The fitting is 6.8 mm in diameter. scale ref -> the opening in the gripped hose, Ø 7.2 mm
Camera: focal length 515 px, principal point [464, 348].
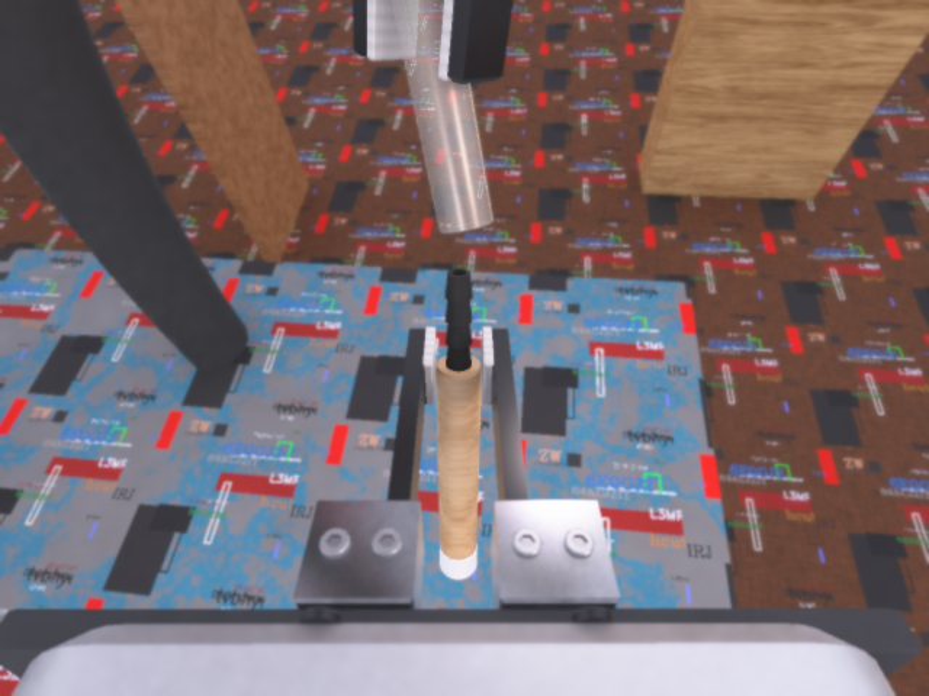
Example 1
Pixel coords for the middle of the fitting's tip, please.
[458, 272]
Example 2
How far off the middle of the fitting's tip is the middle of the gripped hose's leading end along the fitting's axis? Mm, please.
9.3 mm
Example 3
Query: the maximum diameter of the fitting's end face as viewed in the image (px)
23 px
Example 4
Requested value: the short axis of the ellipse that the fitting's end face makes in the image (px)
9 px
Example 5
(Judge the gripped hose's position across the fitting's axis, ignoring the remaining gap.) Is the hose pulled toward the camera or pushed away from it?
pushed
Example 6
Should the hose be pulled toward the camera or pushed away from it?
pulled
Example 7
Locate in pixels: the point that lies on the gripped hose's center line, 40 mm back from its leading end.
[429, 29]
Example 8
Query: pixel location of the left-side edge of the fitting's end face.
[447, 272]
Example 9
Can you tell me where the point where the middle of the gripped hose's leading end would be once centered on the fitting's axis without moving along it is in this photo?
[458, 233]
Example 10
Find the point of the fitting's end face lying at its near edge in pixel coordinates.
[458, 277]
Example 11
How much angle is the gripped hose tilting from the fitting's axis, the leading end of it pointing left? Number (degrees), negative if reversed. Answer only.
-11.3
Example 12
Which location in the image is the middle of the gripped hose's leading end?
[466, 226]
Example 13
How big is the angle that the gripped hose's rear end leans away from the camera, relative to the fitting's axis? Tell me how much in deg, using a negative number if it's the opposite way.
9.8
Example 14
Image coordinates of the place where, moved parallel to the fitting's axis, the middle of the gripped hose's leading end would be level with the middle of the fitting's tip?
[466, 264]
